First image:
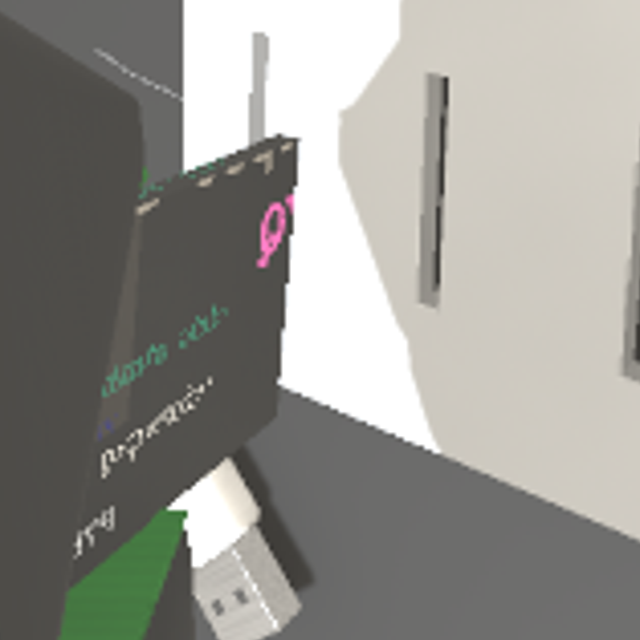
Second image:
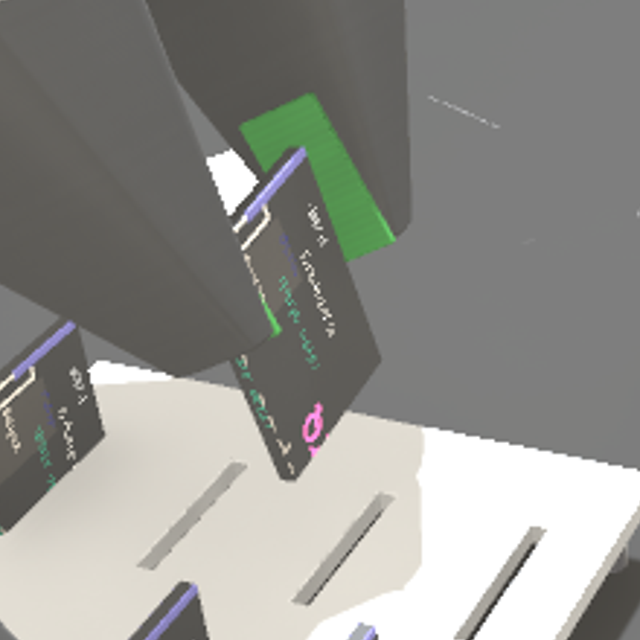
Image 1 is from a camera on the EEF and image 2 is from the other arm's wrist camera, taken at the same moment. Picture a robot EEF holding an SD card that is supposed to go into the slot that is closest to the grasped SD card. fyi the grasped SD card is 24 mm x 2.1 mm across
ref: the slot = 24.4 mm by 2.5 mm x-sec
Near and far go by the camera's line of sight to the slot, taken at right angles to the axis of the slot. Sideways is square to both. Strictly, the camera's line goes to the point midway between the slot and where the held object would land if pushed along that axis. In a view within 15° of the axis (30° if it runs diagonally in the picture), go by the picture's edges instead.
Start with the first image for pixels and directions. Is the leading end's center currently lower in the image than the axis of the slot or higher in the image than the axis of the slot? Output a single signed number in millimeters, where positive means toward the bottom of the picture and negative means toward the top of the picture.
-0.9

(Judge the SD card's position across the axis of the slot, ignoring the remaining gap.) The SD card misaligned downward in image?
No

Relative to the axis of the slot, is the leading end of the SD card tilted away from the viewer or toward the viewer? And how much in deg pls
10° away

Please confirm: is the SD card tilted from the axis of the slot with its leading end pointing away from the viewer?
Yes

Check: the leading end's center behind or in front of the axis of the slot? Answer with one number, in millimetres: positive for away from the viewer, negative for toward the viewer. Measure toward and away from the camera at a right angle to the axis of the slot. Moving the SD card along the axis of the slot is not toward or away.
1.0

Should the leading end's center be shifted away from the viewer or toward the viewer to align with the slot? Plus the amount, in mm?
1.0 mm toward

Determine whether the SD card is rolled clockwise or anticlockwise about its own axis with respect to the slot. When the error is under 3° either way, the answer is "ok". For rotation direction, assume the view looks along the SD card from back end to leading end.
ok
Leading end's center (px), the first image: (279, 276)
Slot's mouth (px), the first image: (431, 194)
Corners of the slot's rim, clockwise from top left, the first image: (425, 73), (447, 78), (436, 311), (415, 303)
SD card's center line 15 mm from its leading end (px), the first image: (159, 350)
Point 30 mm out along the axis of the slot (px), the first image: (206, 333)
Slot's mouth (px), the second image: (344, 545)
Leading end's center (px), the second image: (333, 419)
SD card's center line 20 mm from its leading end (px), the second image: (281, 288)
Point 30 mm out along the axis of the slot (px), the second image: (313, 353)
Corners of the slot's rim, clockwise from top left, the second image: (378, 491), (395, 494), (308, 604), (290, 600)
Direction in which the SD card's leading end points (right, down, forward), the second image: [0.16, 0.73, 0.66]
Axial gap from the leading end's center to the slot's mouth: 20.5 mm
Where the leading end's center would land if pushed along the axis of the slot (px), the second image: (353, 548)
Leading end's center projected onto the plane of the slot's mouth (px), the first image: (419, 190)
